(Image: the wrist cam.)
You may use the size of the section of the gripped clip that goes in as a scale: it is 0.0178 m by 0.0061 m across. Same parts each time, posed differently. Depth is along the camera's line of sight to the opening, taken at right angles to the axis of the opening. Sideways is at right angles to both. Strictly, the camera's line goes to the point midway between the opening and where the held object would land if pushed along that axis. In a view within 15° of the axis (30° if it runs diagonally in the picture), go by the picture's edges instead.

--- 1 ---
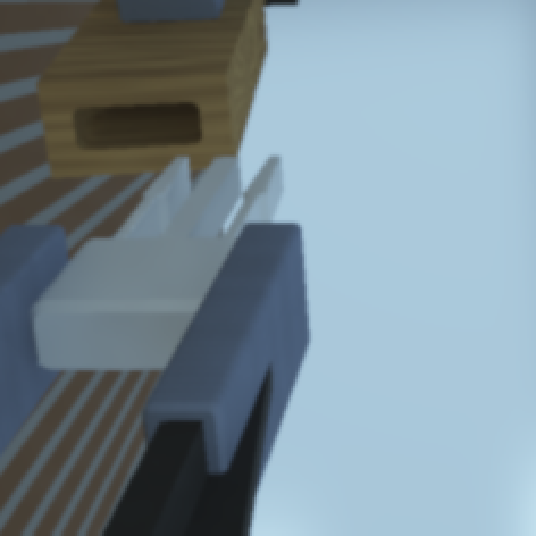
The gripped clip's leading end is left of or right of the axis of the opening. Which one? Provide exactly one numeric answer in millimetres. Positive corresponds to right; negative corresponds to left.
+16

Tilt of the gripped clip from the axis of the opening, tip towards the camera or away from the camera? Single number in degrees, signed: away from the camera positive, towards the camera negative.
+1

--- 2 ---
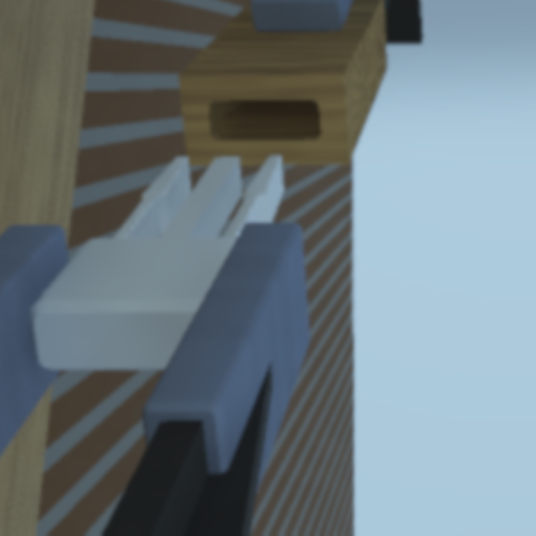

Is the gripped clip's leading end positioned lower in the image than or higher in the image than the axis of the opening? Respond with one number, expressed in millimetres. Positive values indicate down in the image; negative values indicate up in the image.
0

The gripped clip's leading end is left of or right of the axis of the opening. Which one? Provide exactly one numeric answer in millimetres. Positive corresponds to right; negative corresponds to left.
0

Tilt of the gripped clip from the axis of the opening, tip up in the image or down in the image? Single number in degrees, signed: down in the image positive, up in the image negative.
0

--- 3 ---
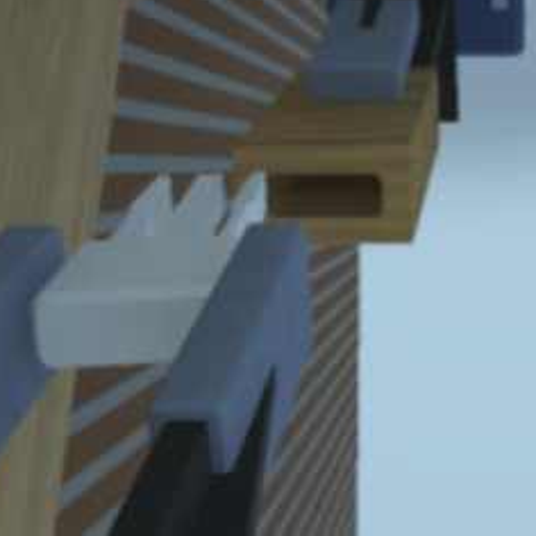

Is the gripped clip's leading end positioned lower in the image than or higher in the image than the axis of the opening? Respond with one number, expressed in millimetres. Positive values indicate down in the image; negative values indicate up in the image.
-4

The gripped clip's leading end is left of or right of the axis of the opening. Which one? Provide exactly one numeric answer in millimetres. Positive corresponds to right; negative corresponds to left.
-15

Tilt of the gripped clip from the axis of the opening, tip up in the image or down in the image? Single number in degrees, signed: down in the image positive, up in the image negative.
+1

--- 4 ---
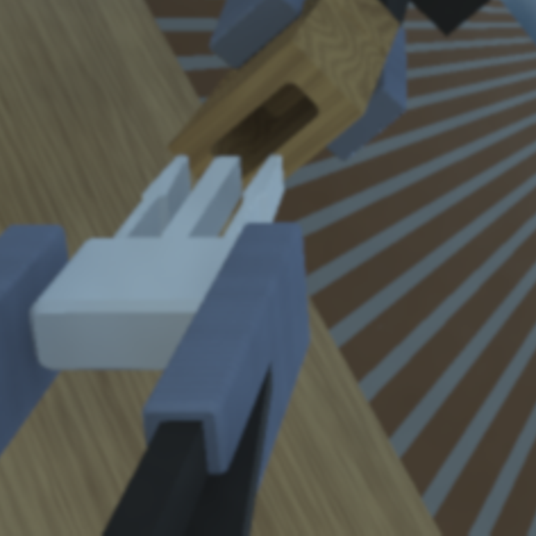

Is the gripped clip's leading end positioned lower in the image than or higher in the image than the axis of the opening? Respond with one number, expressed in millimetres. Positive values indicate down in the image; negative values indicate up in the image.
+3

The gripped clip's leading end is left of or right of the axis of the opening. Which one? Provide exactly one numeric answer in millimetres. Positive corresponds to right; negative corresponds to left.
-3

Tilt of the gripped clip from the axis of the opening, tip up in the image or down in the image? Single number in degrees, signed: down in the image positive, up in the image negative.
0

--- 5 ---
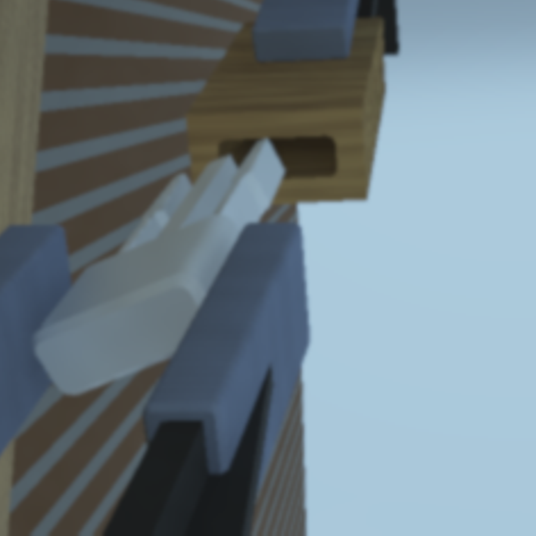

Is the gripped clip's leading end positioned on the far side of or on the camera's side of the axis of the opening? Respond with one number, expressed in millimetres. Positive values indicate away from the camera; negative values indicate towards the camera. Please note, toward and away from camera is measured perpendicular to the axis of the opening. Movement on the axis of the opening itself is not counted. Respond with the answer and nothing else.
-1

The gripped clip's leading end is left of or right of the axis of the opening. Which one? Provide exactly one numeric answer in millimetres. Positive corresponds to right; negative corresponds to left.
-6

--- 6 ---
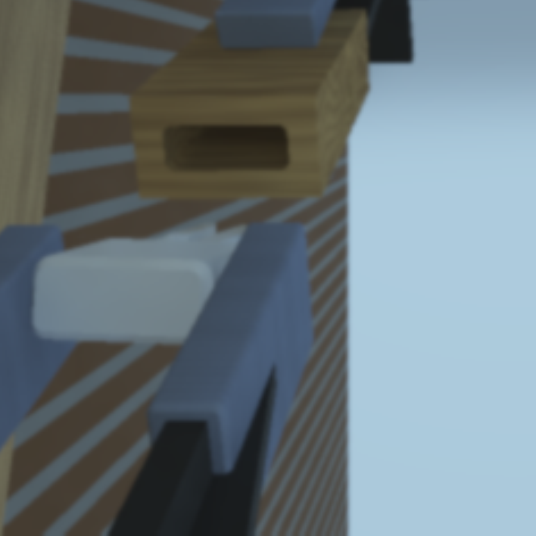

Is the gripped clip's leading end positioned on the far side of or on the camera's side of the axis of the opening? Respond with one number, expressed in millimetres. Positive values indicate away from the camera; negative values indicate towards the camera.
+10

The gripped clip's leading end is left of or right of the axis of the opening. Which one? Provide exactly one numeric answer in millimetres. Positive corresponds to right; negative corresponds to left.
+11

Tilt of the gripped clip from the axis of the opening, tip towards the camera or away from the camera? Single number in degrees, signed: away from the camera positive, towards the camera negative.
+15

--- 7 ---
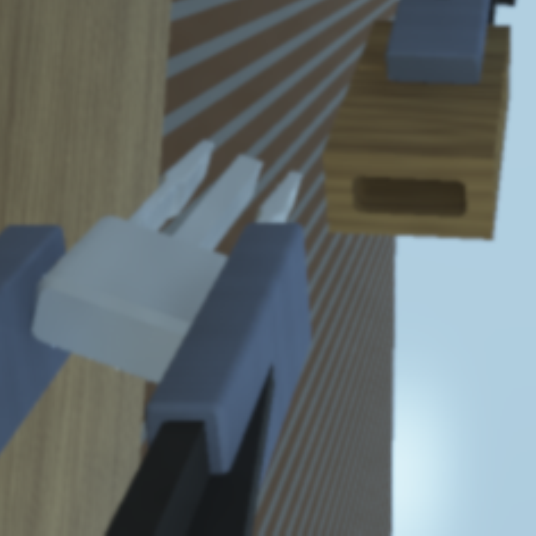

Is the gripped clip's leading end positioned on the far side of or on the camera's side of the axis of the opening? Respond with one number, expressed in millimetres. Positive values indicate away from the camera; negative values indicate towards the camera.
-4

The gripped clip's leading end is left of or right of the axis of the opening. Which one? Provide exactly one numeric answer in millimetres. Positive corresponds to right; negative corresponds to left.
-25

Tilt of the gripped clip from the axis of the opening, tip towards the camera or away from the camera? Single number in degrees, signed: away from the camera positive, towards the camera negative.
+8

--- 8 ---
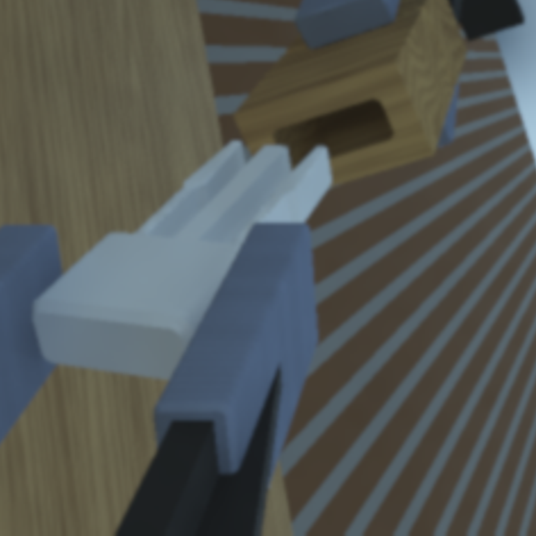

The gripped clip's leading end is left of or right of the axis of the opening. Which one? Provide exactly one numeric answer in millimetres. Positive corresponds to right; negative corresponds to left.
-5

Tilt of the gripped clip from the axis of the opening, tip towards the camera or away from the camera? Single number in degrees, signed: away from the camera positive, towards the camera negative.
-9
